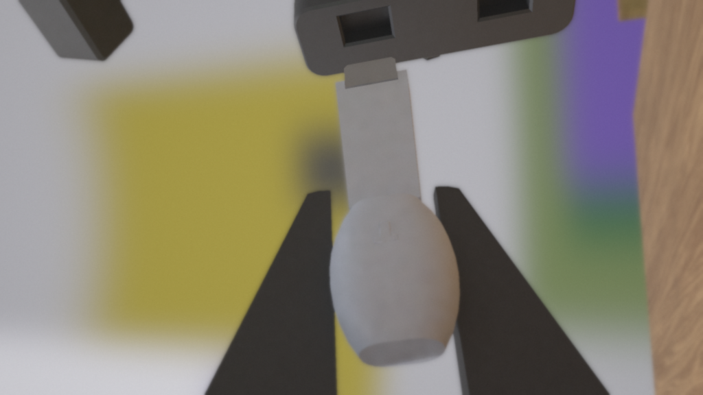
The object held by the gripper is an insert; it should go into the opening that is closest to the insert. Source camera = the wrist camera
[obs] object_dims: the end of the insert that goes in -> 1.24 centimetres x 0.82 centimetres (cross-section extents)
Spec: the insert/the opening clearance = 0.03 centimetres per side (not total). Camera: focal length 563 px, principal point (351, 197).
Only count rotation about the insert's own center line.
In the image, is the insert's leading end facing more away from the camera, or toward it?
away
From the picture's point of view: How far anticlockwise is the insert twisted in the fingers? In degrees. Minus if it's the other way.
11
